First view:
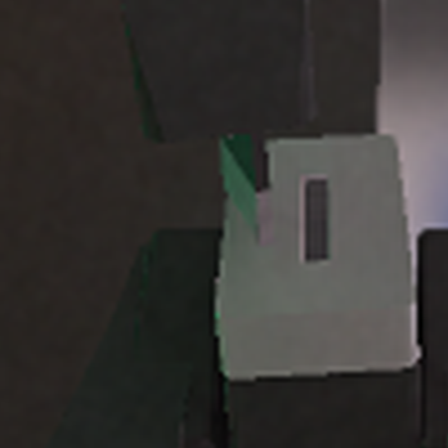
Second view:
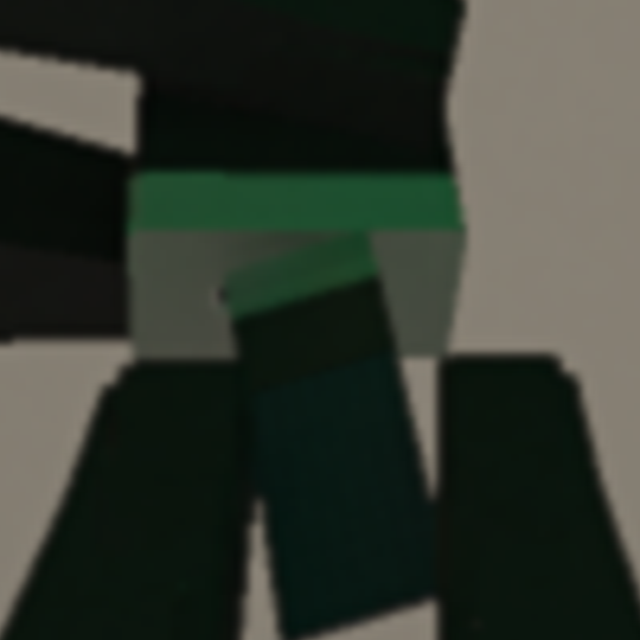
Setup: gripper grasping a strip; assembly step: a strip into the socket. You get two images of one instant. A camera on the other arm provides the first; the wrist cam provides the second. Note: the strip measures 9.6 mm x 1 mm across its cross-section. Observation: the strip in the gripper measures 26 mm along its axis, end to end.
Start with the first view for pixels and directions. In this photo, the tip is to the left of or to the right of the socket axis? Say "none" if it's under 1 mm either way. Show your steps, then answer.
Tip at x=248, y=213, socket at x=315, y=215
Gap along the axis ≈ 0.6 mm
Pushed straight in, it lands at x=248, y=220
Its miss has a component of 67.3 px left
Scale that way ≈ 14.31 px/mm
Offset = 67.3 / 14.31 = 4.7 mm
Answer: Left
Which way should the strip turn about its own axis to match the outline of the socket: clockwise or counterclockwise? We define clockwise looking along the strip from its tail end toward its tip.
Clockwise
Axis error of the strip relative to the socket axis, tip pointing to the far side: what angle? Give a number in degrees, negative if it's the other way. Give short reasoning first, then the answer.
If it were straight, the strip would be seen about 56° from end-on
It's seen about 62° from end-on
Its tail end leans 62 - 56 = 6° to the far side, so its tip points to the near side
Answer: -6
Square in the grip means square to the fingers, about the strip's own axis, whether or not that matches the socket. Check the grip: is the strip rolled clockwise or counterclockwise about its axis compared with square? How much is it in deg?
12 degrees counterclockwise
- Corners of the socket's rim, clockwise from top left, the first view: x=305, y=177, x=325, y=175, x=327, y=257, x=304, y=259
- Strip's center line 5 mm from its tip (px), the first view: x=242, y=148
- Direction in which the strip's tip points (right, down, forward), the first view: [0.02, 0.92, 0.39]
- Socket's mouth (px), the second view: x=297, y=297
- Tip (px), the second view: x=297, y=254
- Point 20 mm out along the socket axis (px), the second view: x=310, y=559
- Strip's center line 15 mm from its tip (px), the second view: x=334, y=443
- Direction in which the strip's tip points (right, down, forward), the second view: [-0.23, -0.66, 0.71]
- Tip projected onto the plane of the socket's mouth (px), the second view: x=297, y=247
